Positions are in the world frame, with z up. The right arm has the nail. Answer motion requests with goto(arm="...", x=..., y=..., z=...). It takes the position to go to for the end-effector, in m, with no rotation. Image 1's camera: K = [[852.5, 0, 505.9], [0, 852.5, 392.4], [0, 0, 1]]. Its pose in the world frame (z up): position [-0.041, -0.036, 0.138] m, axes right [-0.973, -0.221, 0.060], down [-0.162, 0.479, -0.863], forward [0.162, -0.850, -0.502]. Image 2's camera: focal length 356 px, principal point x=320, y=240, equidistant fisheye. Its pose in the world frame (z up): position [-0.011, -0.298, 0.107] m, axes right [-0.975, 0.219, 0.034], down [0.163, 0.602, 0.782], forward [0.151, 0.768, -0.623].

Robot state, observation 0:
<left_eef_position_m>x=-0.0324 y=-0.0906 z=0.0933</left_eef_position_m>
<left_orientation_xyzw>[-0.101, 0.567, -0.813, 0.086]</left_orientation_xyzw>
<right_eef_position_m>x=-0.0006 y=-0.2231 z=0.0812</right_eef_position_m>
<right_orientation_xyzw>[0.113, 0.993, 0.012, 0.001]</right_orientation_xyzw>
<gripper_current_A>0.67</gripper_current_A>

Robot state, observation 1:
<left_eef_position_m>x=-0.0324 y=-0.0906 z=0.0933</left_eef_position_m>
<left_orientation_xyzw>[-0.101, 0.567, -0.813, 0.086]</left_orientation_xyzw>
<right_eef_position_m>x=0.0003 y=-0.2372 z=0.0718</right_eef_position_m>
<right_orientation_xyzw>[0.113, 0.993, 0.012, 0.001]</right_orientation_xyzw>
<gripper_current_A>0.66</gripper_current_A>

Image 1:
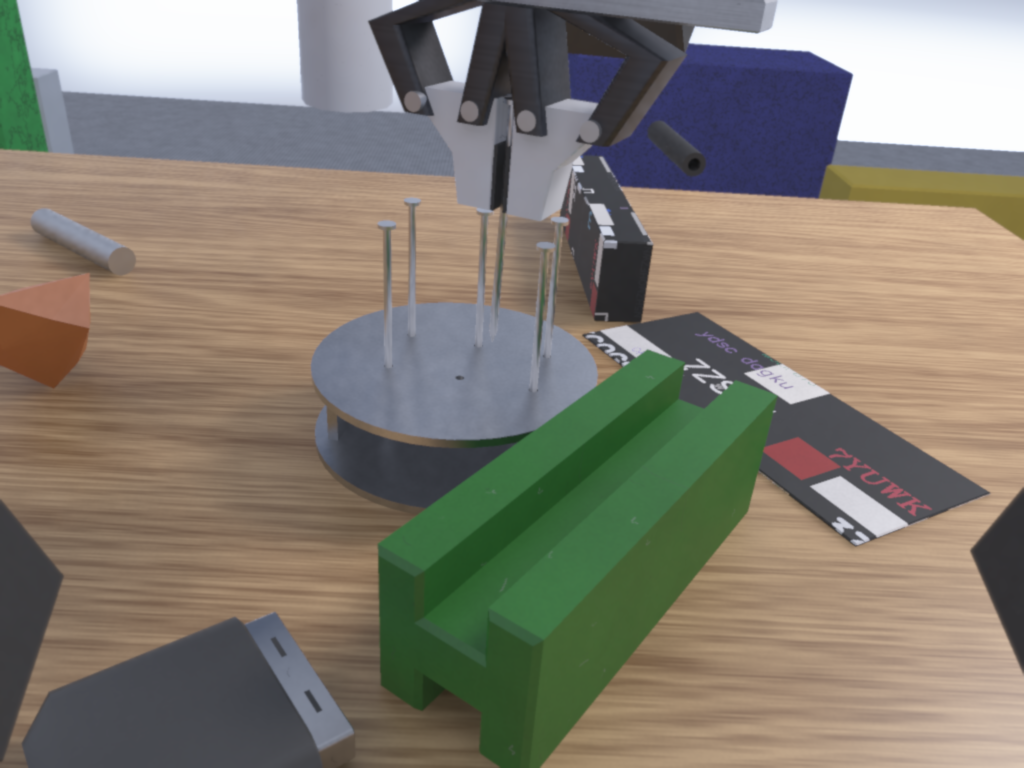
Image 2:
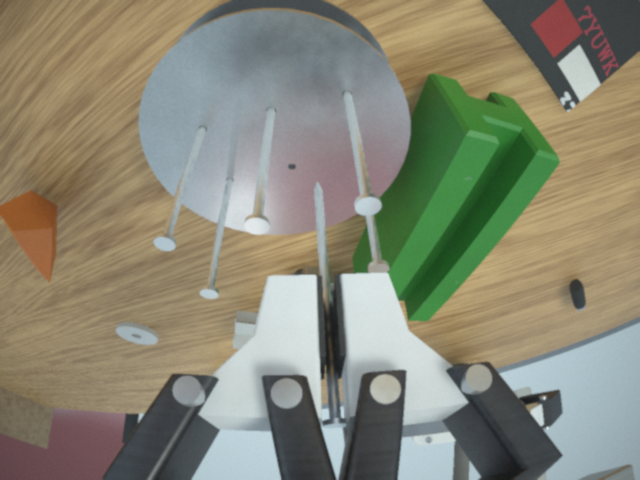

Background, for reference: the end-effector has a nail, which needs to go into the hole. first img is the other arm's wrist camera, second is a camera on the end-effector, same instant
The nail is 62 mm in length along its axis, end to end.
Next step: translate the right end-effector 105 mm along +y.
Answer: goto(arm="right", x=0.0003, y=-0.1322, z=0.0718)
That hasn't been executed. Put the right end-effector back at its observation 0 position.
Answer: goto(arm="right", x=-0.0006, y=-0.2231, z=0.0812)
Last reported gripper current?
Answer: 0.66 A
